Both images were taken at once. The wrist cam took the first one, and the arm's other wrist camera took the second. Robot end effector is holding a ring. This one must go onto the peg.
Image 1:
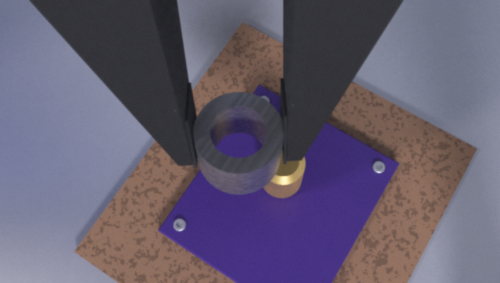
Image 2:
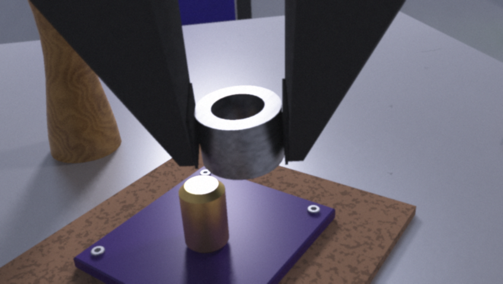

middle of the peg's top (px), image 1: (283, 161)
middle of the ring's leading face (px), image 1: (239, 156)
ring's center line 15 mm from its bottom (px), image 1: (238, 133)
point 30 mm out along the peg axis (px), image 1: (286, 125)
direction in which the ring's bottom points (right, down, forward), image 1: [-0.01, 0.42, 0.91]
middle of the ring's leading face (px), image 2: (243, 155)
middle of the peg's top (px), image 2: (201, 184)
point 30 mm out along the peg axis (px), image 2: (190, 90)
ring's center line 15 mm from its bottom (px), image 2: (238, 110)
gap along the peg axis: 8.8 mm
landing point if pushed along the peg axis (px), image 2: (245, 181)
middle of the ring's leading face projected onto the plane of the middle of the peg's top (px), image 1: (240, 164)
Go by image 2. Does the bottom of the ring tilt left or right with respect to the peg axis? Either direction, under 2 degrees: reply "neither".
right
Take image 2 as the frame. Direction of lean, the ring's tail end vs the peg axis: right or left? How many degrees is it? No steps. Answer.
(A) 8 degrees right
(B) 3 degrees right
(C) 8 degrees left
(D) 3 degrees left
D
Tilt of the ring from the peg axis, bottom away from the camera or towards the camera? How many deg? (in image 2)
away, 5 degrees
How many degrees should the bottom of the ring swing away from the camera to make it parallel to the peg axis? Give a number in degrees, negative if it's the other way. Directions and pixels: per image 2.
-5
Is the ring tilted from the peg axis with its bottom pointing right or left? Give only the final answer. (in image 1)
left
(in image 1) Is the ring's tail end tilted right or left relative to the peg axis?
right
